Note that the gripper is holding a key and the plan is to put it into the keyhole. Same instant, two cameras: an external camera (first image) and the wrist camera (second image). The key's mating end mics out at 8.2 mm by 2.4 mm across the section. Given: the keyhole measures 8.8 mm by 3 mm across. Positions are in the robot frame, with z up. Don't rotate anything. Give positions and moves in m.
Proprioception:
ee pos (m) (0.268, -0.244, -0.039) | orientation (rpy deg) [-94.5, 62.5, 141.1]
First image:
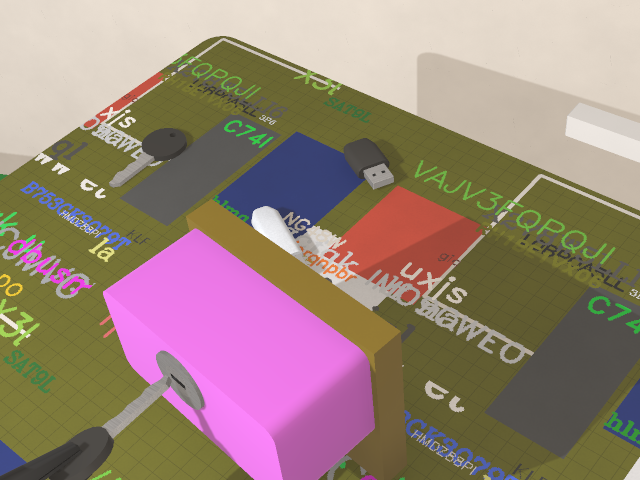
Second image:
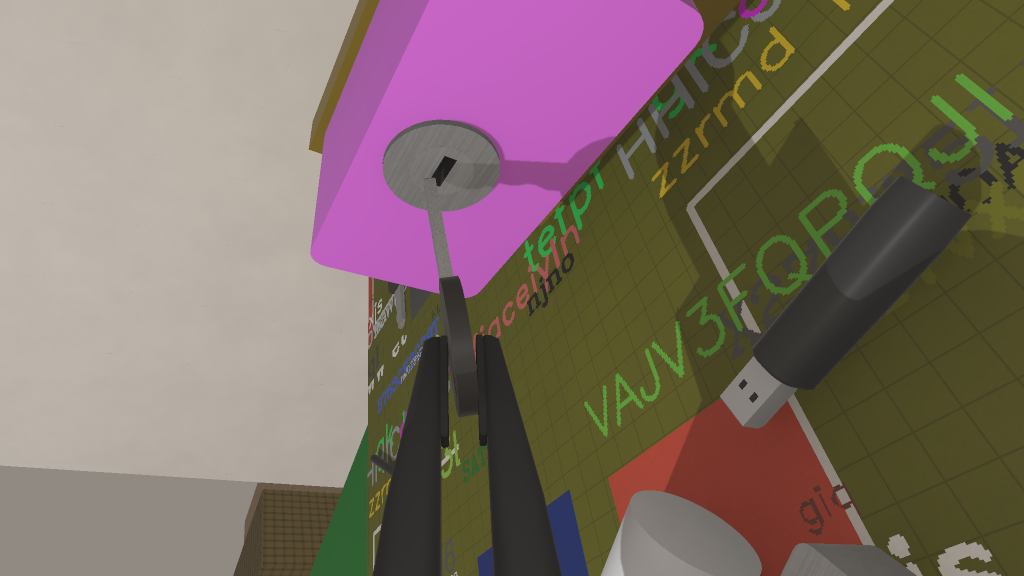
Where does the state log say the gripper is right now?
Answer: (0.268, -0.244, -0.039)
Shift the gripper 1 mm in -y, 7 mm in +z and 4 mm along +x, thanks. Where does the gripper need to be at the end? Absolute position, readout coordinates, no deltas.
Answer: (0.272, -0.245, -0.032)
